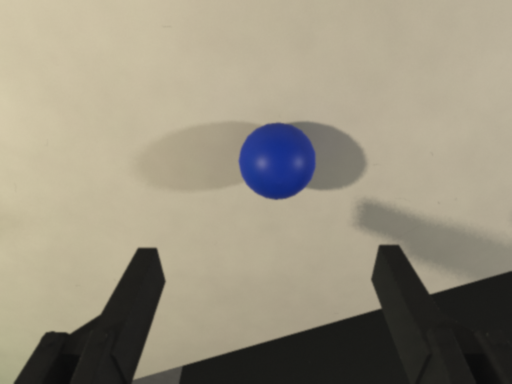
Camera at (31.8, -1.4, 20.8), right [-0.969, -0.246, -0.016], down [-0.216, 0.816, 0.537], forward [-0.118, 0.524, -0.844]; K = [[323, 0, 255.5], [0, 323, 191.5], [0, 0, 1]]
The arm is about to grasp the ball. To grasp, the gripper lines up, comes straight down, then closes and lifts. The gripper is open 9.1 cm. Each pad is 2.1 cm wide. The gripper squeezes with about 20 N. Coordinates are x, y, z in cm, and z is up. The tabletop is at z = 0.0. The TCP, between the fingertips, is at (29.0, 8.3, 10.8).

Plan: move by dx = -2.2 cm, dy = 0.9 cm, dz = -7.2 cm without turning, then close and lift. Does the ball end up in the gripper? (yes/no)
no

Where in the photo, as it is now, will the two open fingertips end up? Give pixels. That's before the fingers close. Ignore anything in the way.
(224, 200) and (368, 198)

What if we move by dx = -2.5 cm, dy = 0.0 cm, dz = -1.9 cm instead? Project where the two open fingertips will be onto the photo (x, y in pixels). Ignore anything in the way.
(222, 247) and (410, 244)

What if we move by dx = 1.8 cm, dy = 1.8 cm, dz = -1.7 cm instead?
(131, 259) and (314, 257)
